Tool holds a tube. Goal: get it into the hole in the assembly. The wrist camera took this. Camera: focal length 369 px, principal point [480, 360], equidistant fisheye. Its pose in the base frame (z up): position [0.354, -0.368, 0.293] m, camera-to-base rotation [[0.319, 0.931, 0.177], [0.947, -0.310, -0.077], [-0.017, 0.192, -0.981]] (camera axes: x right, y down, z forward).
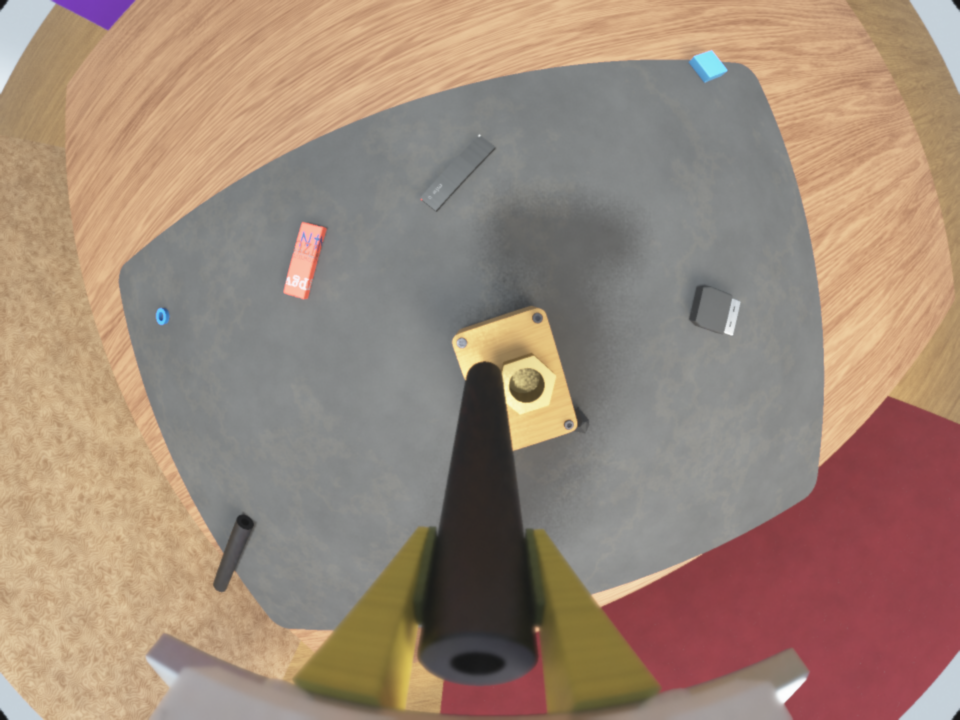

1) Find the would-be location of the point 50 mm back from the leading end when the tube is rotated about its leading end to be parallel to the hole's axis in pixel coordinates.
[483, 414]
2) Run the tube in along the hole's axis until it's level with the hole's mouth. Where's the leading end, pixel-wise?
[484, 365]
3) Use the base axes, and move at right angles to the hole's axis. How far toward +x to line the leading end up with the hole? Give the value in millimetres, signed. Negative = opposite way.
19.0
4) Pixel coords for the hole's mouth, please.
[526, 385]
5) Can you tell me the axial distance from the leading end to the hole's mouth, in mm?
32.4 mm
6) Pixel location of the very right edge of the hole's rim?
[544, 385]
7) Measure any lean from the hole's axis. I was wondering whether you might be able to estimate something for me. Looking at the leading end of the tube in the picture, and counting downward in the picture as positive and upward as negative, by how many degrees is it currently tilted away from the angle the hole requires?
-4°
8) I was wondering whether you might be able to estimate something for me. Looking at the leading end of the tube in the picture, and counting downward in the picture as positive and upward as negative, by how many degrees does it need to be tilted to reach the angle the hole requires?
+4°
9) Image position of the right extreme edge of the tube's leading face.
[503, 379]
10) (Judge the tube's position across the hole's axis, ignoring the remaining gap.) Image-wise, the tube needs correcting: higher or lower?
Lower
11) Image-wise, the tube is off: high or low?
High
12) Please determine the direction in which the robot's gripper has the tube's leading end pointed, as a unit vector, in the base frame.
[-0.06, 0.02, -1.00]
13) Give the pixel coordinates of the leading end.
[484, 379]
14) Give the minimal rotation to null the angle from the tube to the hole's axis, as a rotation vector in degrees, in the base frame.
[-1, -3, 0]
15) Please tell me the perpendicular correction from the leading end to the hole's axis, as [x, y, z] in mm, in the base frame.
[19.0, 19.1, 0.0]
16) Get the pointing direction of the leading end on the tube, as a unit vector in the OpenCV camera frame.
[0.02, -0.25, 0.97]
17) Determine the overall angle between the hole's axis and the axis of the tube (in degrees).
4°
